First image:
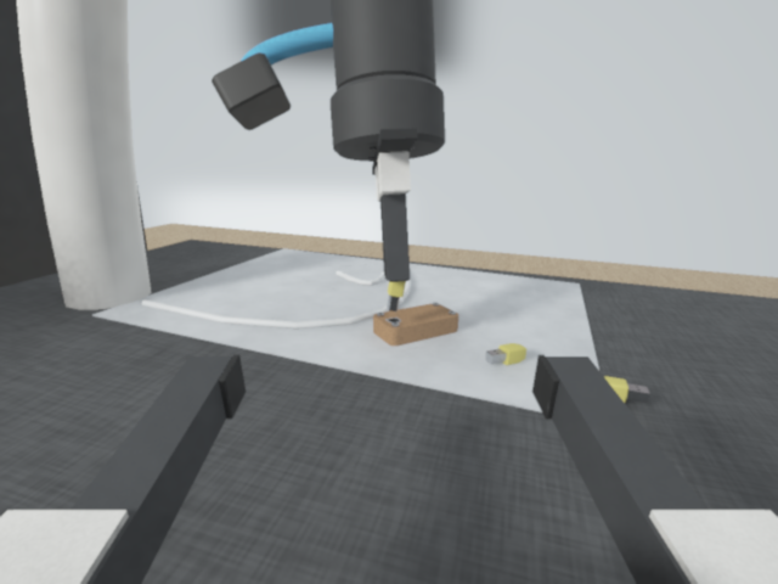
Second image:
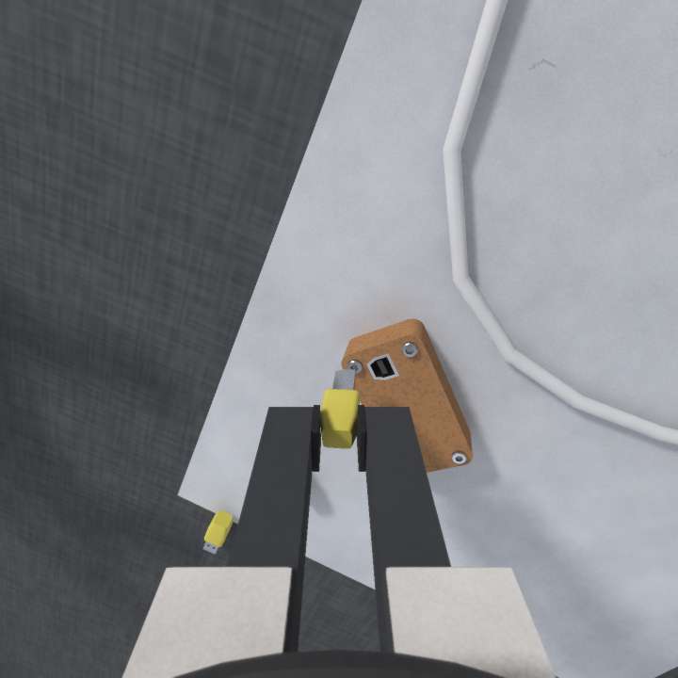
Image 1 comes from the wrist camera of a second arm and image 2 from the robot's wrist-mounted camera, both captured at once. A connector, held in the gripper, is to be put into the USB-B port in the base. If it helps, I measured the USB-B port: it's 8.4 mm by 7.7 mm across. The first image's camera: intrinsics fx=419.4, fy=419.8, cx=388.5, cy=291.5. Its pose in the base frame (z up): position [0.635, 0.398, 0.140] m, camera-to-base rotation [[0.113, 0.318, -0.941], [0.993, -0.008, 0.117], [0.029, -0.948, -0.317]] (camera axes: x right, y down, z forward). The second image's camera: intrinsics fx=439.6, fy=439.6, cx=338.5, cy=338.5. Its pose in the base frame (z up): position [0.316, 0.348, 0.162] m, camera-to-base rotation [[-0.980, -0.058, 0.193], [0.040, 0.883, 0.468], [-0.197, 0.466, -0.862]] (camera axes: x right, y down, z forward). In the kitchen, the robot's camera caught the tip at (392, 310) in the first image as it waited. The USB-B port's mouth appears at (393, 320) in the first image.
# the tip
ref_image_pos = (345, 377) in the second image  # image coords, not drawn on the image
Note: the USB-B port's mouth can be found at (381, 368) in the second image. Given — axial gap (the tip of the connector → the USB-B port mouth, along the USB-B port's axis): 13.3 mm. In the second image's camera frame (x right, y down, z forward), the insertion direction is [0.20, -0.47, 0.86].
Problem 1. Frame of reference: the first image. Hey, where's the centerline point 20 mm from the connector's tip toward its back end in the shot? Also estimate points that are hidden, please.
(397, 284)

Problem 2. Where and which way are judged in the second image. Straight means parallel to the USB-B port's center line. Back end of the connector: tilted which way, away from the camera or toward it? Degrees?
Away from the camera, 8.1°

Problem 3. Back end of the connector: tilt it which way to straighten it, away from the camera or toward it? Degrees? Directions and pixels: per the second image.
Toward the camera, 8.1°

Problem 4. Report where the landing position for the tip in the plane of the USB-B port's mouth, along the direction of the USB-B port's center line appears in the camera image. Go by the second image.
(351, 358)

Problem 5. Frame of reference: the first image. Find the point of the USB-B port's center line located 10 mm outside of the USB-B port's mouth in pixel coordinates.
(394, 308)

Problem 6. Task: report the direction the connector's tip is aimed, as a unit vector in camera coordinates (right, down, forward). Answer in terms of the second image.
[0.11, -0.61, 0.79]

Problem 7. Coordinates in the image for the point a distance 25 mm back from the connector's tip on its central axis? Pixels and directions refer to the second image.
(338, 429)

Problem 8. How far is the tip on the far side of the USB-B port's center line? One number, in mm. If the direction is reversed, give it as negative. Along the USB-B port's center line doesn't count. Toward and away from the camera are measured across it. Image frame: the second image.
-0.5

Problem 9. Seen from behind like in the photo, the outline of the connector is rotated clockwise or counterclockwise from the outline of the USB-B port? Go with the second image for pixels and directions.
clockwise

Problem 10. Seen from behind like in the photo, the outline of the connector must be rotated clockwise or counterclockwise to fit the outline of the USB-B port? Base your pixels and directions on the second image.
counterclockwise

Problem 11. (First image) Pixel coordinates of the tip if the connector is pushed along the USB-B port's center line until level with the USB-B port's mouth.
(391, 326)

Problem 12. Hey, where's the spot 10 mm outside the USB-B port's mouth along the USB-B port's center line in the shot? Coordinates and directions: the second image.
(378, 382)

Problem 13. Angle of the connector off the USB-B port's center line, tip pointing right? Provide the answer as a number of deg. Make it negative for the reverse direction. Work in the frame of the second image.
-6.8

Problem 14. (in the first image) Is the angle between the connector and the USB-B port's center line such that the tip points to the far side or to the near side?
near side

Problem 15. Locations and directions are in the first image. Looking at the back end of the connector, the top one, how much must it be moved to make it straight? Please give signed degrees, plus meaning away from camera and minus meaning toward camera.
-6.0°

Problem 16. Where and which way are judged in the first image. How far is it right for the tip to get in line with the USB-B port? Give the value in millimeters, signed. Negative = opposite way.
1.8

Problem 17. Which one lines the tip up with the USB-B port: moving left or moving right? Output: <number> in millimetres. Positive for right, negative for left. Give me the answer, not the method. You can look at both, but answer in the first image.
1.8
